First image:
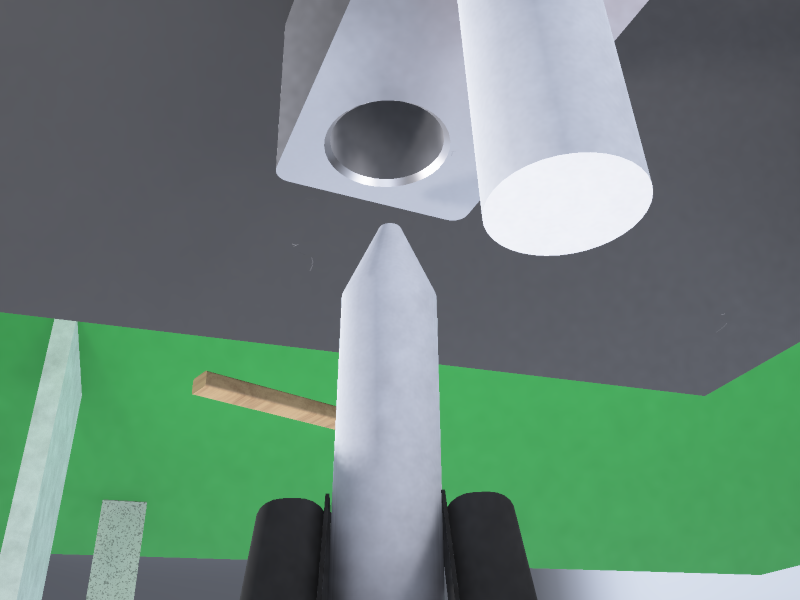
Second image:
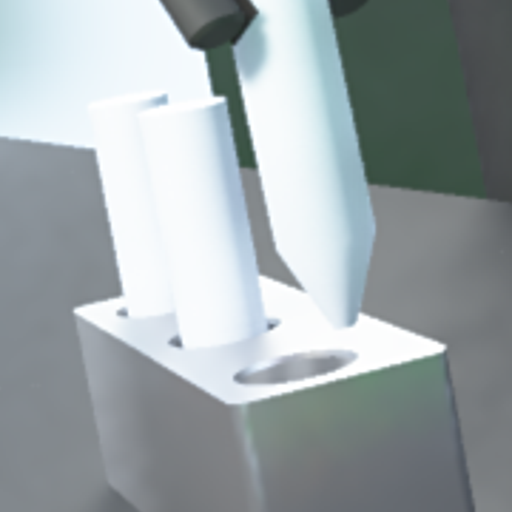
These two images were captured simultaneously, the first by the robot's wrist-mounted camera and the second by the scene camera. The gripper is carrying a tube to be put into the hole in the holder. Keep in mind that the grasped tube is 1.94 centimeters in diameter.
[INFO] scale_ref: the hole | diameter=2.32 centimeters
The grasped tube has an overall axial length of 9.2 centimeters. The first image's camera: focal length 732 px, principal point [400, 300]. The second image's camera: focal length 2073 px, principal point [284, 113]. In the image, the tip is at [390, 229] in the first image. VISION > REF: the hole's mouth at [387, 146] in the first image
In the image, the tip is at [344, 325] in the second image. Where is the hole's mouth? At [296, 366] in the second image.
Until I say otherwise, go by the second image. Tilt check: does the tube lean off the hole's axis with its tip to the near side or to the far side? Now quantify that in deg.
1.4° to the far side
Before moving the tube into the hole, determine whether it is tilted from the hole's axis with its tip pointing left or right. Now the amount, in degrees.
1.7° right
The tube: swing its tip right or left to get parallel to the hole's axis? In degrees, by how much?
1.7° left
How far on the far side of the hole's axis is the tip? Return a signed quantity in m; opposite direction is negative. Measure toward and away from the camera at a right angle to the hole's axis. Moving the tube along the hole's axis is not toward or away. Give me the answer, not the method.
-0.0122
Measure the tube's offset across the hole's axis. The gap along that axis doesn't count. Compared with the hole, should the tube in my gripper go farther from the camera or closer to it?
It should go farther from the camera.
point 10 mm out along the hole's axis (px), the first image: [388, 185]
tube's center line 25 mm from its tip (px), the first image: [388, 332]
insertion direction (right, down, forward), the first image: [-0.04, -0.86, 0.50]
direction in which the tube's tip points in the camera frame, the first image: [0.00, -0.86, 0.50]
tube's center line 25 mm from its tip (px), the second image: [318, 200]
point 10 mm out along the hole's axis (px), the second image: [287, 318]
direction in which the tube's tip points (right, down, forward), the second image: [0.21, 0.97, 0.13]
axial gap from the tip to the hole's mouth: 0.0089 m
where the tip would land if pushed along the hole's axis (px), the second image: [353, 370]
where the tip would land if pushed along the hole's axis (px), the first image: [388, 197]
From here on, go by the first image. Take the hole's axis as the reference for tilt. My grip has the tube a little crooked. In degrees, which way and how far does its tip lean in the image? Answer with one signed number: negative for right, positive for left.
-2.1°
